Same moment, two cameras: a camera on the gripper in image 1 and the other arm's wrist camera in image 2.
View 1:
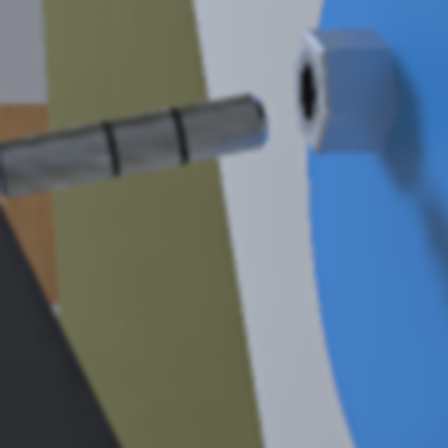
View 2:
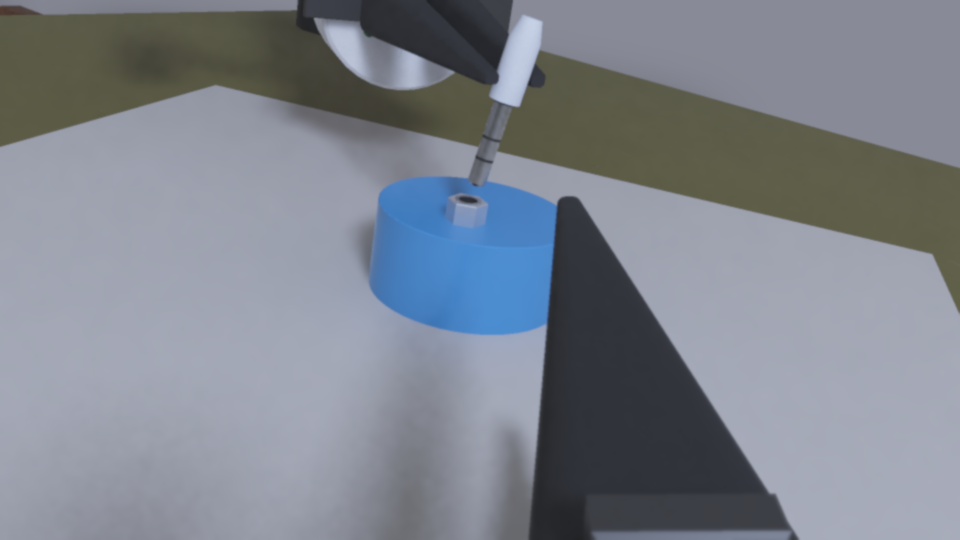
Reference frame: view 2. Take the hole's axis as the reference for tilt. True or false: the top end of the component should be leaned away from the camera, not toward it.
False
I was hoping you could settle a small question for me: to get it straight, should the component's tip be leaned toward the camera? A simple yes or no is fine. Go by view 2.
No
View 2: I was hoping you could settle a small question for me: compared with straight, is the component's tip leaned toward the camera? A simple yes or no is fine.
Yes
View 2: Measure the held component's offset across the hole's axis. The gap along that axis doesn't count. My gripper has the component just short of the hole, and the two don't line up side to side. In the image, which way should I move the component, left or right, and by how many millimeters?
Left, 1.7 mm
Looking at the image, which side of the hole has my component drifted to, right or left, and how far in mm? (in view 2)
Right, 1.7 mm
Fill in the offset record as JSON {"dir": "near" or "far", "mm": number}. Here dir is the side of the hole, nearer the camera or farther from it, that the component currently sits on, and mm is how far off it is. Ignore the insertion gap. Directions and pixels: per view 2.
{"dir": "far", "mm": 2.3}
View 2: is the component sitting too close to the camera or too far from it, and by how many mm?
too far from the camera, 2.3 mm
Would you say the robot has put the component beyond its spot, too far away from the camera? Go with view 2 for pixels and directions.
Yes
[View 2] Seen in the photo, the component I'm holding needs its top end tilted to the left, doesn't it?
Yes
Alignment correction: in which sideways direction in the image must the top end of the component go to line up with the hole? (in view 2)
Left
